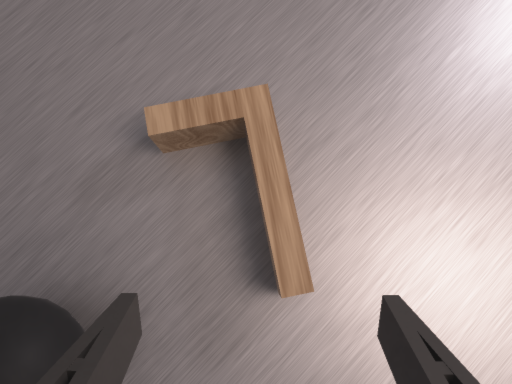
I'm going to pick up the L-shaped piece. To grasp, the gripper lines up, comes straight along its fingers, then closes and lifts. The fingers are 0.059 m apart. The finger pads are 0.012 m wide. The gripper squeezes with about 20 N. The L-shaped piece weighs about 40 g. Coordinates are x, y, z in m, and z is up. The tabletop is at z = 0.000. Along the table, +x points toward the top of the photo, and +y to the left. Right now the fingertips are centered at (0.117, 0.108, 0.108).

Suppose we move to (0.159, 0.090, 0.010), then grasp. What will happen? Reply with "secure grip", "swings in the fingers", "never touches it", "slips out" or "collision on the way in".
secure grip

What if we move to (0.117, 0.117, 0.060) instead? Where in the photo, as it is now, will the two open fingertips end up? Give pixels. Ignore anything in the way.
(155, 297) and (315, 298)

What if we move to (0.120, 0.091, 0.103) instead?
(210, 300) and (437, 302)
